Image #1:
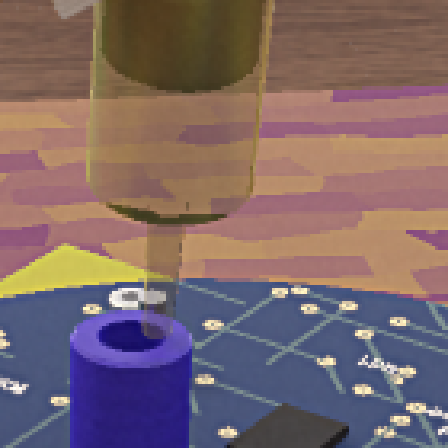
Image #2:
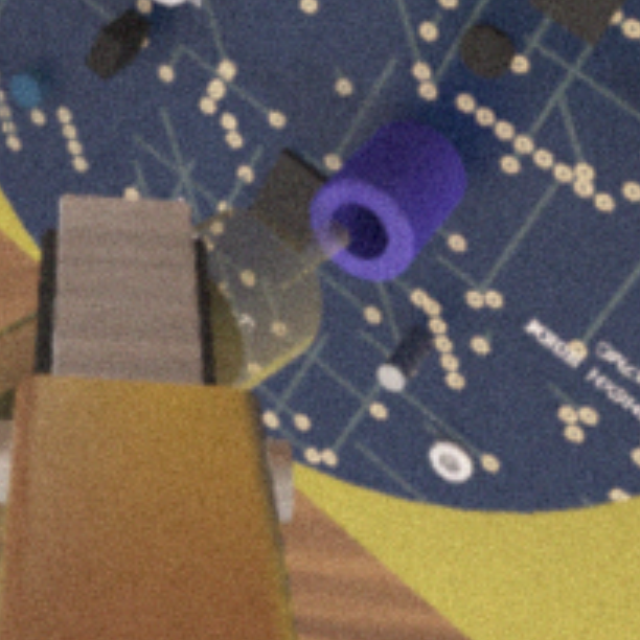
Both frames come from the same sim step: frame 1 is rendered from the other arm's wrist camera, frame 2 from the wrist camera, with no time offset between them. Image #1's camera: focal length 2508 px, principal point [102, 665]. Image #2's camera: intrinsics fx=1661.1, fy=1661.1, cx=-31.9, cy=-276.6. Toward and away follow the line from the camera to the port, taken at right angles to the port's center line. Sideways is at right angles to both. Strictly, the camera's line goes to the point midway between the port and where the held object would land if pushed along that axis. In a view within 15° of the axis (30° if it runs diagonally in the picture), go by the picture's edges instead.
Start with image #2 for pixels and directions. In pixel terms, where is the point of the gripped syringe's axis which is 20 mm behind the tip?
[237, 294]
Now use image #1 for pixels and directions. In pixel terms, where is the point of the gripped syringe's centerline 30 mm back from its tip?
[180, 51]
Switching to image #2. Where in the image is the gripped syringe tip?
[337, 233]
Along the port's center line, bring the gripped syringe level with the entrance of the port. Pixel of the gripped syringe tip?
[338, 231]
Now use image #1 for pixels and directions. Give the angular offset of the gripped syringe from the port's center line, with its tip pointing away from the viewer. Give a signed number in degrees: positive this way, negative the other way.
10
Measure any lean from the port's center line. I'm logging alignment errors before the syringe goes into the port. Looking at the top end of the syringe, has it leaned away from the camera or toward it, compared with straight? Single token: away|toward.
toward
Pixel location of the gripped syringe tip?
[157, 330]
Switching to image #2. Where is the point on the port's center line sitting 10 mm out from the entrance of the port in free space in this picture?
[317, 278]
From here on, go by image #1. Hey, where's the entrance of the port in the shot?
[131, 336]
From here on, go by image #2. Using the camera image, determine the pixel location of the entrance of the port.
[359, 231]
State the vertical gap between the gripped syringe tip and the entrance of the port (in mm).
0.4 mm
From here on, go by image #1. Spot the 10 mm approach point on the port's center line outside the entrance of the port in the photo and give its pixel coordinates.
[133, 238]
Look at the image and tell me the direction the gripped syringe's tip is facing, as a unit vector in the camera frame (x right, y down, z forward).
[-0.05, 0.71, 0.70]
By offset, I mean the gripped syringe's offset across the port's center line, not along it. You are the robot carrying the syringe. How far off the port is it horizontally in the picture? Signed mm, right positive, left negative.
+2.4 mm
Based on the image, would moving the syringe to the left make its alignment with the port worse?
No
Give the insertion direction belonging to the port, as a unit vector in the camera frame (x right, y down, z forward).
[-0.01, 0.82, 0.57]
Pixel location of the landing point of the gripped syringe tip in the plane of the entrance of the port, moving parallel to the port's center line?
[157, 334]
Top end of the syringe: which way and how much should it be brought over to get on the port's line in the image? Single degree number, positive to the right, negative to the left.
-2°
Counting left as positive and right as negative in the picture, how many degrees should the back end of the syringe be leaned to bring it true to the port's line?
2°
